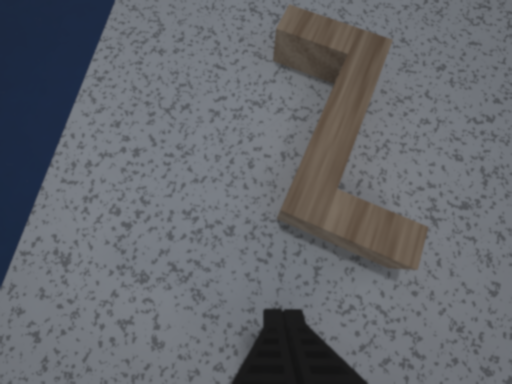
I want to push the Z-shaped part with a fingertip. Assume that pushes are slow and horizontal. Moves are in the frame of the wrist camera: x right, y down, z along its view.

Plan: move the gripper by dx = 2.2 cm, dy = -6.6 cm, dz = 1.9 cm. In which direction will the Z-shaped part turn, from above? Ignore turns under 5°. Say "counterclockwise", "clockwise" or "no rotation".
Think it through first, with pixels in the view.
The push goes from [282, 322] to [321, 170].
In the view, it goes mostly up.
The center of mass is at [335, 127].
The push's line passes through the center of mass.
Pushing up, through the center of mass, slides it with almost no turn.
Answer: no rotation
